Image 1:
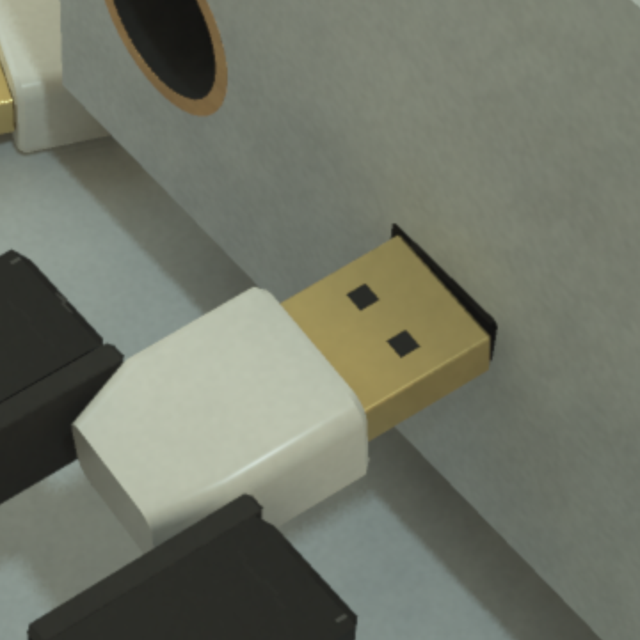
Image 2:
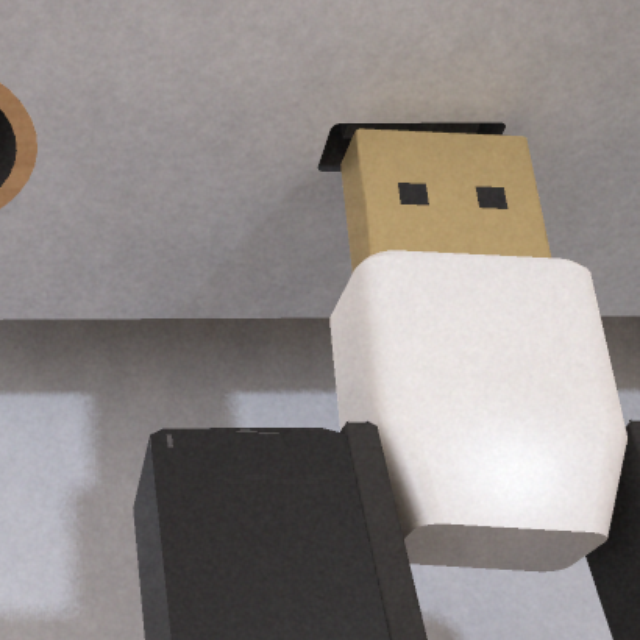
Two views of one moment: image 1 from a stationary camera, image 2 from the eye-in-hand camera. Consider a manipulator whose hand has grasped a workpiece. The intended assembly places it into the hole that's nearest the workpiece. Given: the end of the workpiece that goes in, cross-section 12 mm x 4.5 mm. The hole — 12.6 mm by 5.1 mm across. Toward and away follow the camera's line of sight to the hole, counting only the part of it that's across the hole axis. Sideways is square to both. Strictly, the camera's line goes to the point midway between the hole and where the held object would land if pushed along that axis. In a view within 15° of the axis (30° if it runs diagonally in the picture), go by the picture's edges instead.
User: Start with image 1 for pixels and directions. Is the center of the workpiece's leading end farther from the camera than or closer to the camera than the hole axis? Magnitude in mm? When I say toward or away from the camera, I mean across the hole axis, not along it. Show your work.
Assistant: Image 1: leading end at [444, 301], hole at [441, 291]
Image 2: leading end at [431, 149], hole at [409, 147]
Let g be the gap along the axis, d the offset away from image 1's camera, and s the offset downward in image 1
s ≈ 0.7 mm
In image 1 it looks 0.2 mm out along the axis: 0.89 g + 0.45 d = 0.2
In image 2 it looks 1.3 mm across the axis (right is positive): -0.83 d + 0.55 s = 1.3
Solving: g = 0.8 mm, d = -1.1 mm
=> 1.1 mm closer

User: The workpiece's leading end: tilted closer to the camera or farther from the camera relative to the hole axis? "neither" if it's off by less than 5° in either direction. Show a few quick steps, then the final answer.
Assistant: Leading end at [444, 301]
20 mm back along its center line: [226, 429]
If it were straight, that would be at [236, 425]
The difference has a component of 13.1 px farther from the camera
At about 5.04 px/mm, that's 13.1 / 5.04 = 2.6 mm
Its back end leans asin(2.6 / 20) = 7° that way, so its leading end points closer to the camera
=> Closer
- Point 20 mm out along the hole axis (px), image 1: [234, 414]
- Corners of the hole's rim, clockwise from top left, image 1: [392, 220], [498, 323], [491, 363], [387, 261]
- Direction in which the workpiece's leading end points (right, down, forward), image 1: [0.84, -0.49, 0.24]
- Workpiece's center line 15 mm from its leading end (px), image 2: [459, 330]
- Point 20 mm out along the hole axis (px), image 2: [479, 377]
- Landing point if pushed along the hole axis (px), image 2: [428, 142]
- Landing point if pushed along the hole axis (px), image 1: [452, 296]
